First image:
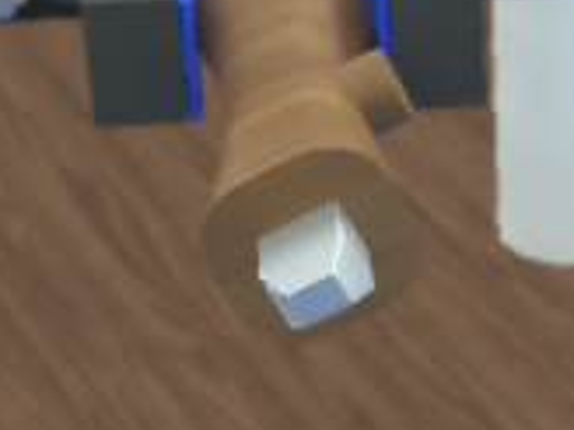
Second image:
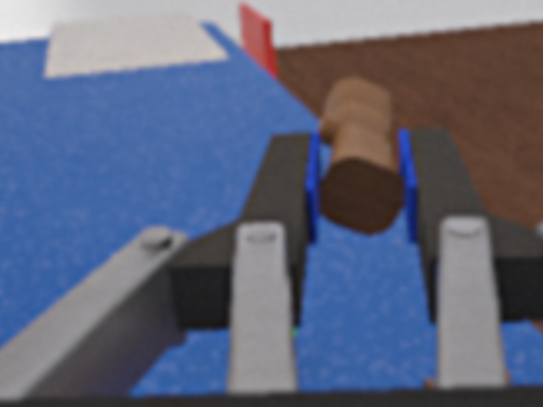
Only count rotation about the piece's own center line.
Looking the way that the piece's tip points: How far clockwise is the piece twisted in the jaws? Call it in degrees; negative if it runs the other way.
25

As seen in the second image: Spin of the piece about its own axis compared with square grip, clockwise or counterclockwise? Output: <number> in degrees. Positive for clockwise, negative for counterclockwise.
25

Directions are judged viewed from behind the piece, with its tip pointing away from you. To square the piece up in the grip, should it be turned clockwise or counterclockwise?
Counterclockwise

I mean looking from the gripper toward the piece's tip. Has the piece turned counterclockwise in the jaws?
No
